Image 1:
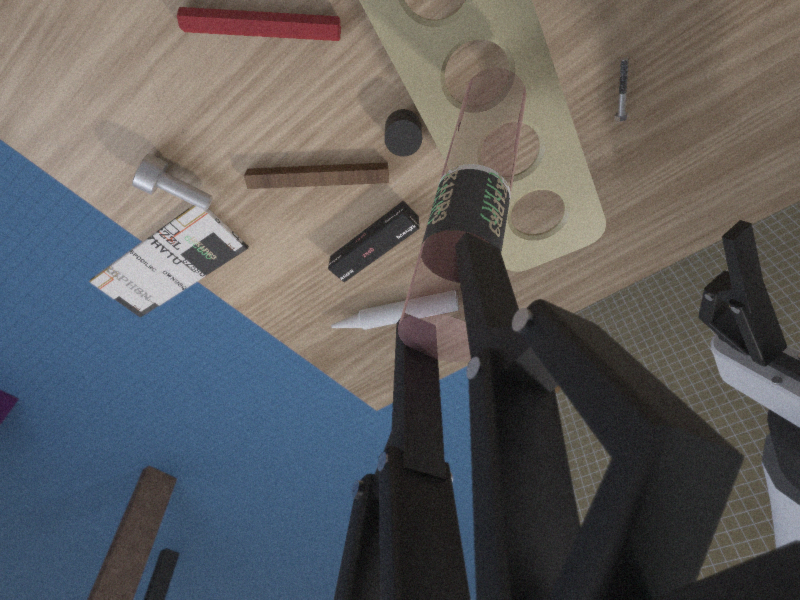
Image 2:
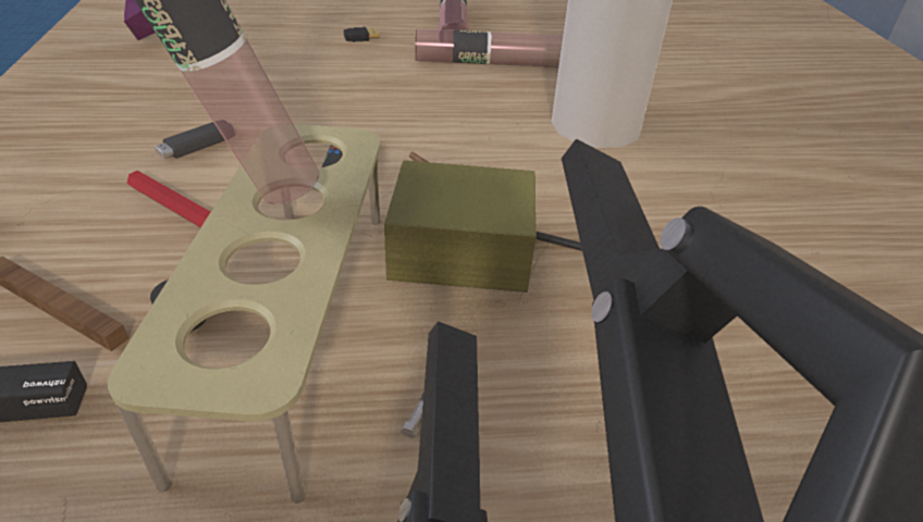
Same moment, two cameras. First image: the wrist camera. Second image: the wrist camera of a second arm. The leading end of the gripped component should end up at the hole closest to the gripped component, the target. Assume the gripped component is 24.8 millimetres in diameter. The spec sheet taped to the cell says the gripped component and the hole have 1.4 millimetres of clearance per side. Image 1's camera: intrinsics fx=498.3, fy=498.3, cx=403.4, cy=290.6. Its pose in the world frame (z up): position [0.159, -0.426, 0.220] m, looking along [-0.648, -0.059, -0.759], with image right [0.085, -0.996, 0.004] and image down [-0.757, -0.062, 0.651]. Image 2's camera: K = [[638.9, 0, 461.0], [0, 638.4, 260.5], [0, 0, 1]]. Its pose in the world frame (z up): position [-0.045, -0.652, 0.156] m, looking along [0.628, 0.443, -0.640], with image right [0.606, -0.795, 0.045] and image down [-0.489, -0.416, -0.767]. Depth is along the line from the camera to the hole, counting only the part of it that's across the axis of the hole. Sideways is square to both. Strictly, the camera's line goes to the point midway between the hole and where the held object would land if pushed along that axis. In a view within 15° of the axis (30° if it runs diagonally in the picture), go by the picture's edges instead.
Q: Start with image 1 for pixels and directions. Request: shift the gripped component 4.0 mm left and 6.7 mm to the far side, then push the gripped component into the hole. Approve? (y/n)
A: No. That move goes the wrong way. Tilt the gripped component's rear end 18° right and 6° to the near side, pivoting on its tip. Shift the gripped component 4.0 mm left and 6.7 mm to the near side. Then push it straight in.
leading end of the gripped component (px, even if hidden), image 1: (495, 95)
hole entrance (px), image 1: (477, 75)
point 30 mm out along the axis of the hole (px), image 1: (487, 101)
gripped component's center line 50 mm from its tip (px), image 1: (477, 174)
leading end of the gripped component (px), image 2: (291, 185)
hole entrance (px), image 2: (290, 198)
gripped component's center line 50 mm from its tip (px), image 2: (226, 76)
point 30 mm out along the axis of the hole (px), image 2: (281, 134)
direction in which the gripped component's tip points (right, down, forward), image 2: [0.28, 0.69, 0.67]
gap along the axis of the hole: 11.1 mm
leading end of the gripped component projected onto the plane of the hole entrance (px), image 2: (295, 207)
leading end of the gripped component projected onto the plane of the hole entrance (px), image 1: (492, 85)
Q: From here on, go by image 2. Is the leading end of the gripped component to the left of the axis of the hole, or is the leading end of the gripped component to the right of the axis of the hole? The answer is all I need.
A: right
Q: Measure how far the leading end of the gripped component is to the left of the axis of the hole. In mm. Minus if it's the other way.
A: -1.2
